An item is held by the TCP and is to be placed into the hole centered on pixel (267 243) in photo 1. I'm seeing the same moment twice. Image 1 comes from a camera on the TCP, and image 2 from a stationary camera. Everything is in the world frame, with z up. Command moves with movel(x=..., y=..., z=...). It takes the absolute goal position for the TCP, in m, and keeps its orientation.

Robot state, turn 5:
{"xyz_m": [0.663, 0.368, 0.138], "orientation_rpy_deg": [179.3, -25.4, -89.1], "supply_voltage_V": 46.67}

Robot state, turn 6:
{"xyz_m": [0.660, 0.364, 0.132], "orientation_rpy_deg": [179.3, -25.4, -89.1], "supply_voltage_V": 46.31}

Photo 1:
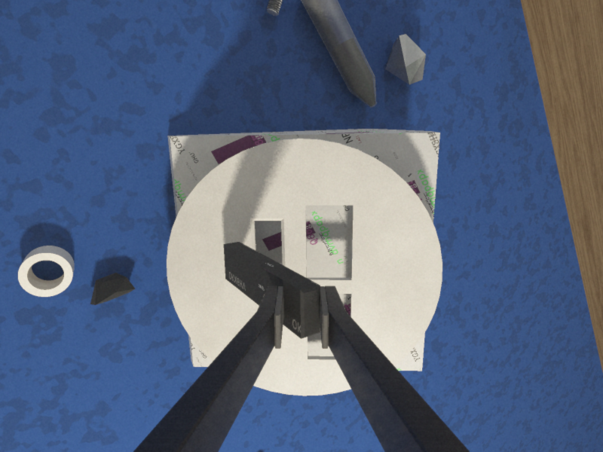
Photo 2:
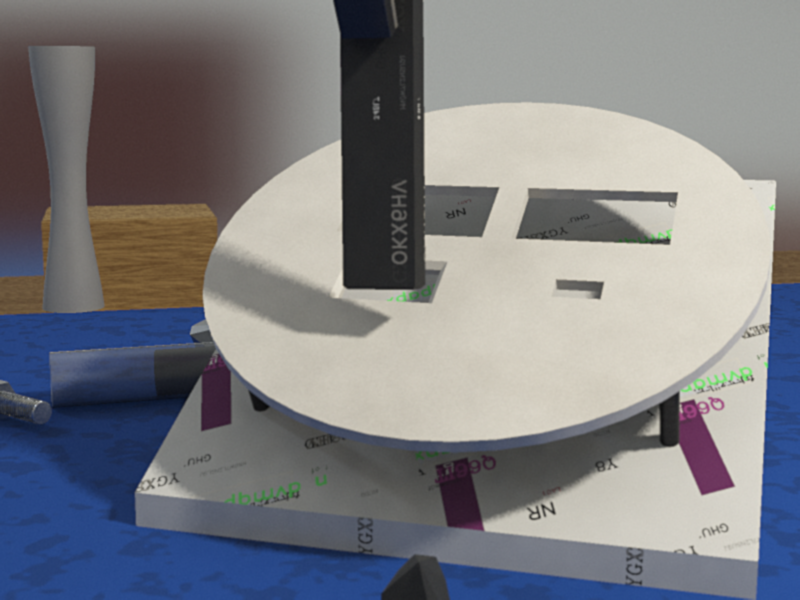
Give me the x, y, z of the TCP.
[0.660, 0.364, 0.132]
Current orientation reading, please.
[179.3, -25.4, -89.1]
